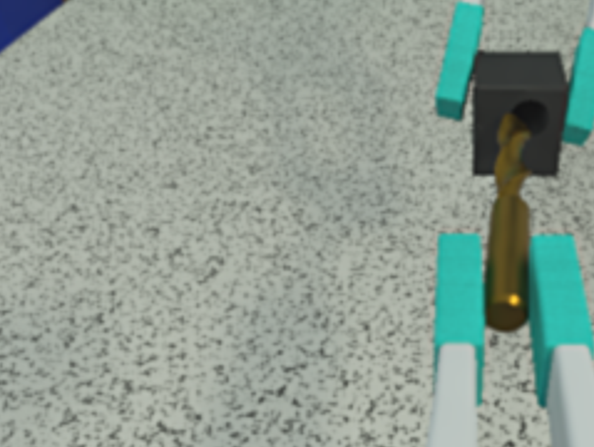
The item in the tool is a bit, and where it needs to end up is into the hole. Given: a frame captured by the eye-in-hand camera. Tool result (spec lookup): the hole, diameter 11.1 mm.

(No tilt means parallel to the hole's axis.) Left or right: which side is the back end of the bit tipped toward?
Left
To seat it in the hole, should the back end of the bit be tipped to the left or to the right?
right
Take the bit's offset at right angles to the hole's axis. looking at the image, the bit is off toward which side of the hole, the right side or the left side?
the left side
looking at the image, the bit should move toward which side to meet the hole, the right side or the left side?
the right side
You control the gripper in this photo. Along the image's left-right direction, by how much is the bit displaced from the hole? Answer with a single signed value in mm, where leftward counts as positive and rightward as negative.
+3.9 mm
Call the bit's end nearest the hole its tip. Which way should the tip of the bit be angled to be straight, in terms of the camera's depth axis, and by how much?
Toward the camera, 5°
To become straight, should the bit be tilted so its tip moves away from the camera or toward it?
It should be tilted so its tip moves toward the camera.
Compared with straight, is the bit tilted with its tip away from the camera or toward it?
It's tilted with its tip away from the camera.
